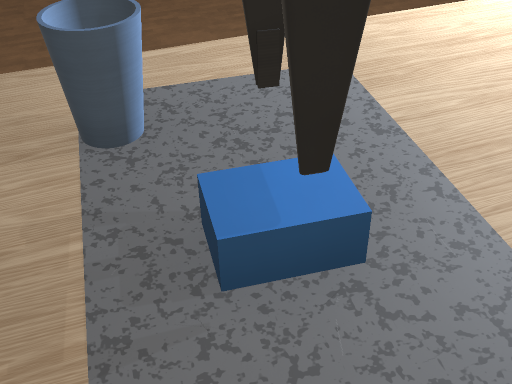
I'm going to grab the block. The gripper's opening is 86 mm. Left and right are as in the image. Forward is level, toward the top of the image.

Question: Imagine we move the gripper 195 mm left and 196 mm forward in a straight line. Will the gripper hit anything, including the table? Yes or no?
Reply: Yes
